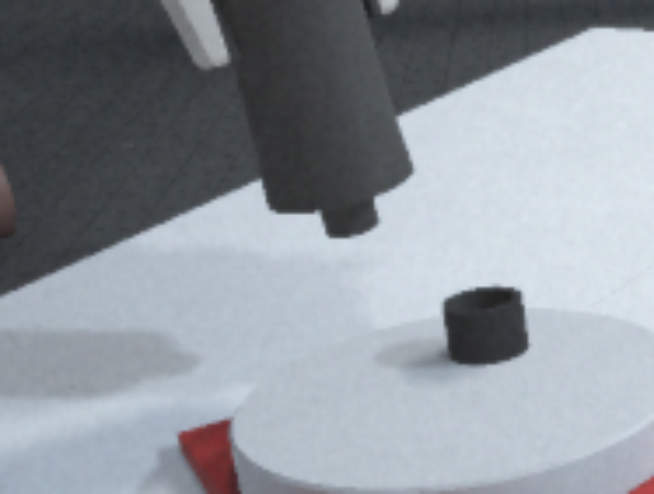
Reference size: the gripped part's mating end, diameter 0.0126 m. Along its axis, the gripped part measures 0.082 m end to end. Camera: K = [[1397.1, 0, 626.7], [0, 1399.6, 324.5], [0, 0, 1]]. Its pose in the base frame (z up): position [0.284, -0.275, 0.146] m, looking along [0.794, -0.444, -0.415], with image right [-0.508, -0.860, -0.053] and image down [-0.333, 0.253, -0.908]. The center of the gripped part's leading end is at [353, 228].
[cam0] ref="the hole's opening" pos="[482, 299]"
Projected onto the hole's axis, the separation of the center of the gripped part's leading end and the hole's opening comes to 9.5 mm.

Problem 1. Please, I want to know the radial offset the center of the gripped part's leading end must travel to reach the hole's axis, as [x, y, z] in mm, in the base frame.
[-43.3, -11.5, 3.9]
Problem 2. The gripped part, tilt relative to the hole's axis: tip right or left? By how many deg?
6° right
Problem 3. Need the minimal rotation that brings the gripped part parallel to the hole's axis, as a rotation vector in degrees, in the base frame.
[6, 1, -1]
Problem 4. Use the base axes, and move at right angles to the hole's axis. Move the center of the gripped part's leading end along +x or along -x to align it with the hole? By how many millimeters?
43 mm -x
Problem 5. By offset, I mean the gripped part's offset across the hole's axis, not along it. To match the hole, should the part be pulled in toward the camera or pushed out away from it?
Pulled in
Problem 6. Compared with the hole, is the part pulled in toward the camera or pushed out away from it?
Pushed out
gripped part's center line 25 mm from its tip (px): [323, 125]
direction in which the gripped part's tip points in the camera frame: [0.19, 0.90, 0.40]
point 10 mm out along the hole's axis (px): [475, 254]
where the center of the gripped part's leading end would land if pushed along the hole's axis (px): [360, 267]
